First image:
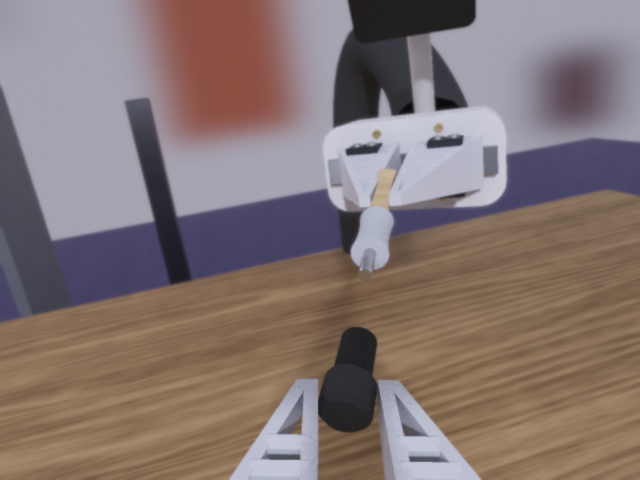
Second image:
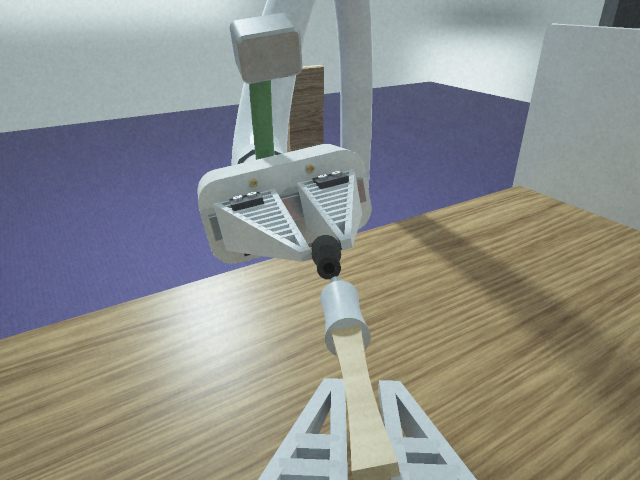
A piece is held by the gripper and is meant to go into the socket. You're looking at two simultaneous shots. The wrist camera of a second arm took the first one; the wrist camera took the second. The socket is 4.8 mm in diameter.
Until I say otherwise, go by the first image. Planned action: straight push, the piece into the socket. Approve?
Not yet. Move the piece 0.22 cm to the right and 0.46 cm further from the camera. Then guide it straight in.
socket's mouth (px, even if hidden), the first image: [359, 341]
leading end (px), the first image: [365, 274]
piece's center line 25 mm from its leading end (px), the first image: [373, 235]
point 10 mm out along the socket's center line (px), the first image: [364, 316]
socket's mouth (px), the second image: [328, 268]
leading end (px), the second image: [336, 281]
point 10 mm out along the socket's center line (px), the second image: [330, 279]
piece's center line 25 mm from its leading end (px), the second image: [343, 318]
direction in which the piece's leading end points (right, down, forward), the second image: [-0.05, -0.32, 0.95]
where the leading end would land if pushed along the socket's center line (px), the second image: [331, 256]
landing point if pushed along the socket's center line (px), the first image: [353, 325]
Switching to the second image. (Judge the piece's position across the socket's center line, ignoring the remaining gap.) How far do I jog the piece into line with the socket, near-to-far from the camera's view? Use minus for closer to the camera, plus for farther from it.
+4.8 mm
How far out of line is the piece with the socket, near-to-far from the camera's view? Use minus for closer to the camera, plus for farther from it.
-4.8 mm
